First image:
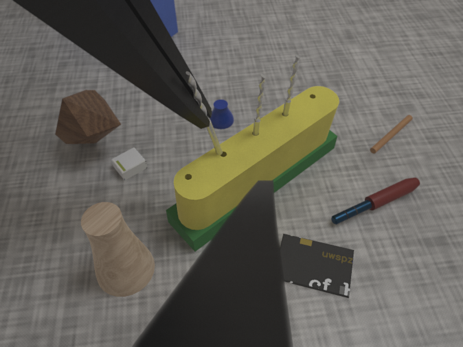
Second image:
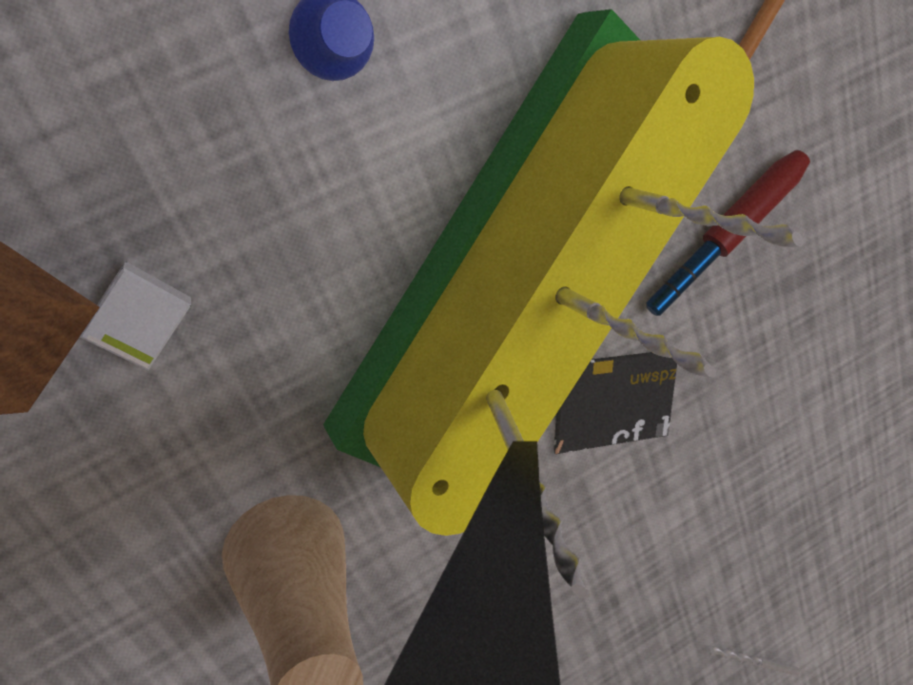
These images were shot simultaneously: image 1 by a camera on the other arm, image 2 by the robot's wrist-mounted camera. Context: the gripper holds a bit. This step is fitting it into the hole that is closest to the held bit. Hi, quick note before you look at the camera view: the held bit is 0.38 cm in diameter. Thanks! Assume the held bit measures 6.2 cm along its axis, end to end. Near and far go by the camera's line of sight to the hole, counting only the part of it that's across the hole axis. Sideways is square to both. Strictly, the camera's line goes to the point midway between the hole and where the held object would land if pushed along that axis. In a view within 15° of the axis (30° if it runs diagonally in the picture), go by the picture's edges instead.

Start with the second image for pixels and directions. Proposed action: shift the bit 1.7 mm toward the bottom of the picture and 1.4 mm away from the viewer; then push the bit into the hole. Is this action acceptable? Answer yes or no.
No. That move goes the wrong way. Swing the bit's rear end 12.4 degrees toward the top of the picture and 9.1 degrees away from the viewer, pivoting on its leading end. Shift the bit 1.7 mm toward the top of the picture and 1.4 mm away from the viewer. Then slide it straight in.
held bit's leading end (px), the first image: (219, 153)
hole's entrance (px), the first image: (223, 154)
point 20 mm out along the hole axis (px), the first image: (224, 132)
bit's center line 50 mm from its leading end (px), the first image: (195, 91)
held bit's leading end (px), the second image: (493, 396)
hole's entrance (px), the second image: (501, 393)
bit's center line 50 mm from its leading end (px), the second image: (557, 539)
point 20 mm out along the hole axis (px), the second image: (546, 431)
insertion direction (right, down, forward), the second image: [-0.41, -0.34, 0.85]
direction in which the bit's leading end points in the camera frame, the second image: [-0.16, -0.40, 0.90]
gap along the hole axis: 0.6 mm
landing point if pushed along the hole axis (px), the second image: (492, 395)
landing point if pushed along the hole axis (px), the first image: (219, 153)
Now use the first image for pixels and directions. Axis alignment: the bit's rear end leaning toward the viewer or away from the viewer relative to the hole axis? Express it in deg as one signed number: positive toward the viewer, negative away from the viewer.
-1.2
